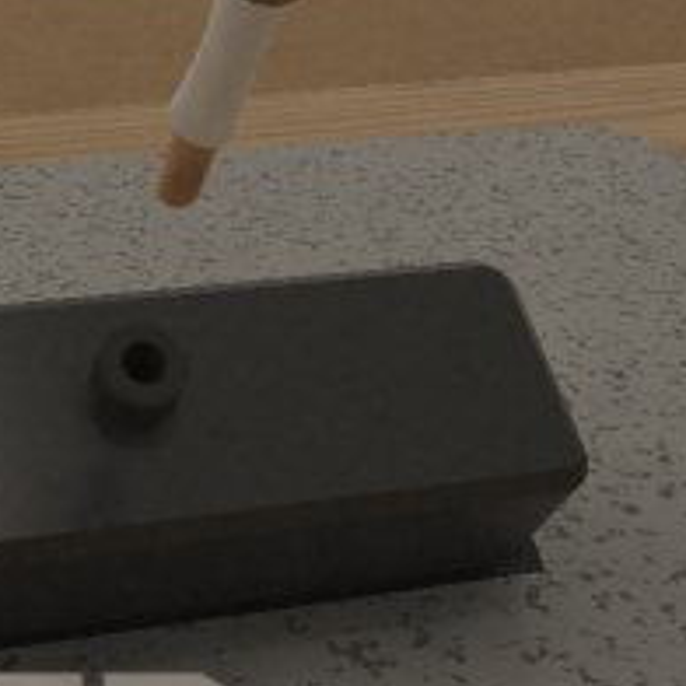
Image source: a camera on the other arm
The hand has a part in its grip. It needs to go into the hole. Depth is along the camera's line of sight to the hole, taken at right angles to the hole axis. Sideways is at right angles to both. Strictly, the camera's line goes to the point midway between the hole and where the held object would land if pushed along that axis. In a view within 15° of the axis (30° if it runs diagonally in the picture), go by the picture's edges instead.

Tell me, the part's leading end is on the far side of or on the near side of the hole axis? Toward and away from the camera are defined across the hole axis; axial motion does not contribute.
far side

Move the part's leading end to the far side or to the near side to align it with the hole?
near side

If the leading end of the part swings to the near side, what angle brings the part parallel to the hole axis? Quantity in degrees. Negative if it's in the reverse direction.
0

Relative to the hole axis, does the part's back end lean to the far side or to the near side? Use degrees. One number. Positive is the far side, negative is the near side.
0
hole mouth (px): (144,362)
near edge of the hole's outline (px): (136,381)
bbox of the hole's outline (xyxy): [122, 341, 166, 384]
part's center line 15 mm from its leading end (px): (208,107)
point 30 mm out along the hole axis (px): (204,222)
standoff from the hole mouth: 29.8 mm
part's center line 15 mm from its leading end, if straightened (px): (208,107)
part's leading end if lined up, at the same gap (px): (204,223)
